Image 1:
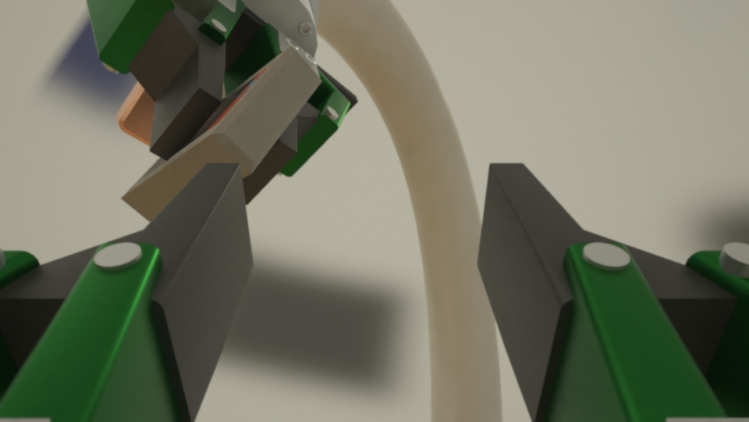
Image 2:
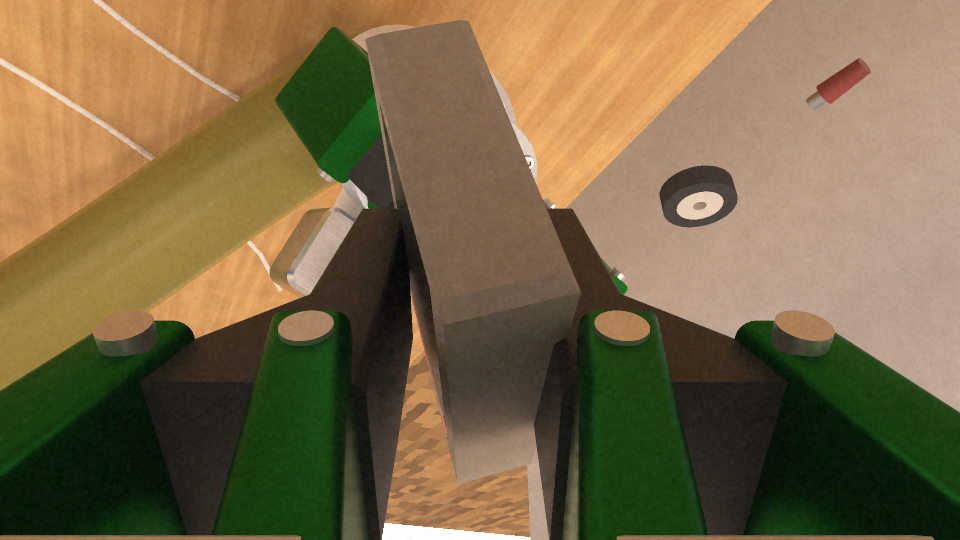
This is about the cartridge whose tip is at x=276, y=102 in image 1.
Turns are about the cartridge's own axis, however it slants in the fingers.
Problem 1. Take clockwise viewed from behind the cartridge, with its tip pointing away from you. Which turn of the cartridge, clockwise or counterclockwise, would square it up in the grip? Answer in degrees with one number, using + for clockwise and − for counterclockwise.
15

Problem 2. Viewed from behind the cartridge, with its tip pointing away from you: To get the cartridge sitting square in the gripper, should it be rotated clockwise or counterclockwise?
Clockwise

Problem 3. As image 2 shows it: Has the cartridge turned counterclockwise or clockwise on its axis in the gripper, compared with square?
Counterclockwise

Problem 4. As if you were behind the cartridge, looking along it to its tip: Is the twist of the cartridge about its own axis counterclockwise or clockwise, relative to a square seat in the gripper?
Counterclockwise

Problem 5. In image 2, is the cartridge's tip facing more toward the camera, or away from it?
Away

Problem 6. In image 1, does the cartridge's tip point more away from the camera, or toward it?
Toward
